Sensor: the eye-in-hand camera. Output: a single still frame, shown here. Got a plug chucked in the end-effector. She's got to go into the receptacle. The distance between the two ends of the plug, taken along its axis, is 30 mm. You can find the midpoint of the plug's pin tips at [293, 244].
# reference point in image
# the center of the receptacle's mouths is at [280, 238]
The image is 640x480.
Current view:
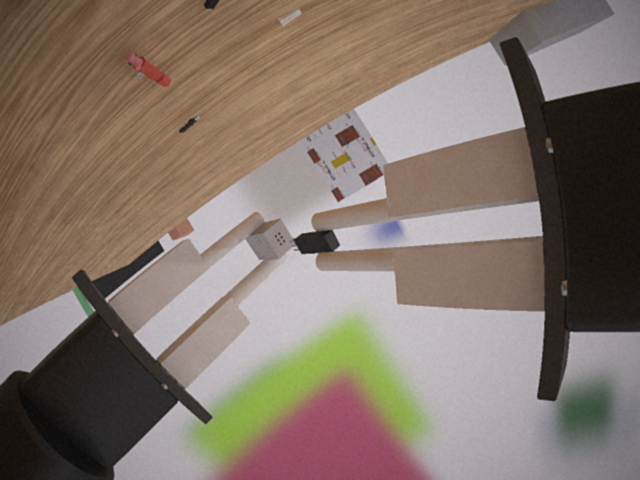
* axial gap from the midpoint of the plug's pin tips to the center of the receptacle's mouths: 10.9 mm
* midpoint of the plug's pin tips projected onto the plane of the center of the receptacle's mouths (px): [282, 245]
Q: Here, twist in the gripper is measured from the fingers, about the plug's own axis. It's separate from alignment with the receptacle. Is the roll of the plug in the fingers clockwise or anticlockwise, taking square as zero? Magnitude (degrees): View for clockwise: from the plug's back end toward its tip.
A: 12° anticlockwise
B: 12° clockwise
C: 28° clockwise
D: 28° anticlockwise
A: D
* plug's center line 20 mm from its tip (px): [317, 242]
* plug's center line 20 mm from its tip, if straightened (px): [317, 242]
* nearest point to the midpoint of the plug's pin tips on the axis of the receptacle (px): [291, 237]
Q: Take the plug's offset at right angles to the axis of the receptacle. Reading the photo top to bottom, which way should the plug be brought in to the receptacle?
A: Toward the top
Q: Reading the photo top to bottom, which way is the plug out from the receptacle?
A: Toward the bottom
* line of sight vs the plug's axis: 35°
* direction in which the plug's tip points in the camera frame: [-0.63, 0.07, 0.77]
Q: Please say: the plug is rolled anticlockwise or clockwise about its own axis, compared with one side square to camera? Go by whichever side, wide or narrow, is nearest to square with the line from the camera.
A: anticlockwise
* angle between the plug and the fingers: 0°
